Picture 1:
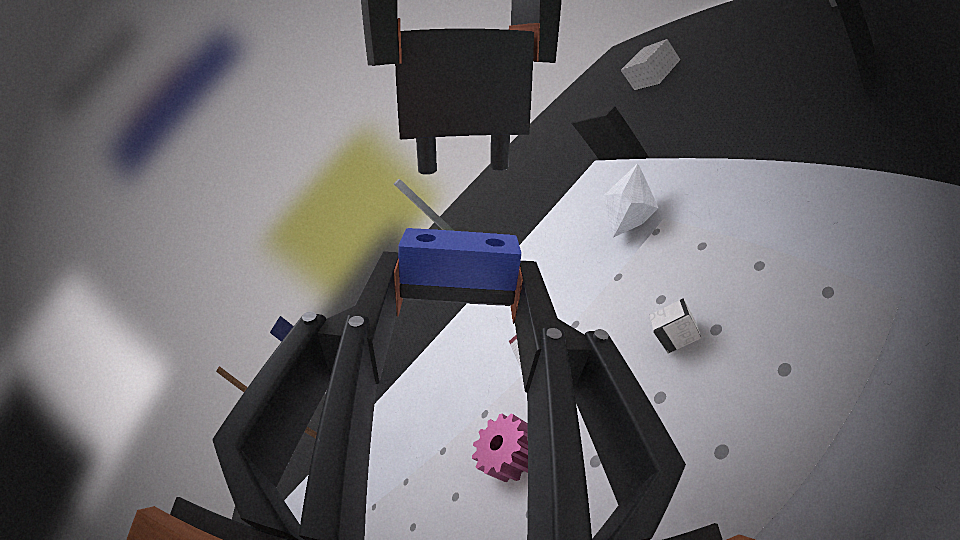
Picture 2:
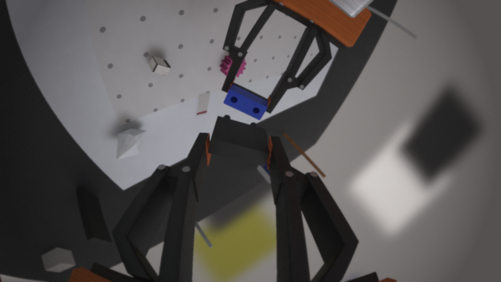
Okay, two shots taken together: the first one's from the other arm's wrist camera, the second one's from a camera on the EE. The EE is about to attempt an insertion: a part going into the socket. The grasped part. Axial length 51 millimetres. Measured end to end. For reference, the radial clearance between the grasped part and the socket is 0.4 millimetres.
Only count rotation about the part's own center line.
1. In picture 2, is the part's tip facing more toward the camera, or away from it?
Away

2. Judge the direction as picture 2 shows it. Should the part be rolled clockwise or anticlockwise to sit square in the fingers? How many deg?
Anticlockwise, 14 deg

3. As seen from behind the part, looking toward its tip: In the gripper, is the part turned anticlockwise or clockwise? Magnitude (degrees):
Clockwise, 14 deg

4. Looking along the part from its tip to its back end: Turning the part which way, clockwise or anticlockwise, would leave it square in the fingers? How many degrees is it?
Clockwise, 14 deg
